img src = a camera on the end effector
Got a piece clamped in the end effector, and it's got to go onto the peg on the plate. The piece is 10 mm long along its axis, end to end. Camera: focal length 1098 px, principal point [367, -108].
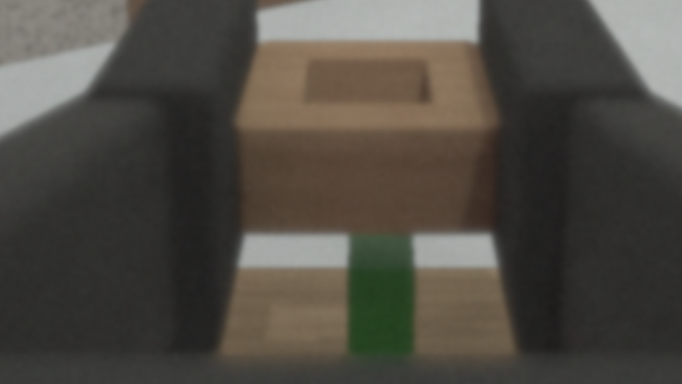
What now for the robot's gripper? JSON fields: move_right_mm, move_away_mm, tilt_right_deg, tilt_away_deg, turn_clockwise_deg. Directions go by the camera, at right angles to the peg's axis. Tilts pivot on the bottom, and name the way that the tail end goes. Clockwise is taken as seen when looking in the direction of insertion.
{"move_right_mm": 1.3, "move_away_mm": 0.1, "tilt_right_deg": 0, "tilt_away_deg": 0, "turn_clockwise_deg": 0}

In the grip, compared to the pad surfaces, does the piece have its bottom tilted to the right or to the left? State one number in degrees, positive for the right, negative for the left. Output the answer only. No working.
0.0

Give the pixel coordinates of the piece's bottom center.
[367, 177]

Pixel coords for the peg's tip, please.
[380, 251]

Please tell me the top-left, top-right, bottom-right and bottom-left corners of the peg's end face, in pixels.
[348, 234], [413, 234], [415, 269], [346, 269]

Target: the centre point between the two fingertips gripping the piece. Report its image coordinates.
[367, 70]

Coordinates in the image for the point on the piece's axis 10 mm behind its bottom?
[367, 80]

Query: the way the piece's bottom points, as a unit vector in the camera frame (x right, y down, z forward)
[0.00, 0.98, 0.20]

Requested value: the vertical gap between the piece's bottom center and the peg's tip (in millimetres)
7.9 mm

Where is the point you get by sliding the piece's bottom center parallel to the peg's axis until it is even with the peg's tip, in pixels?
[367, 251]
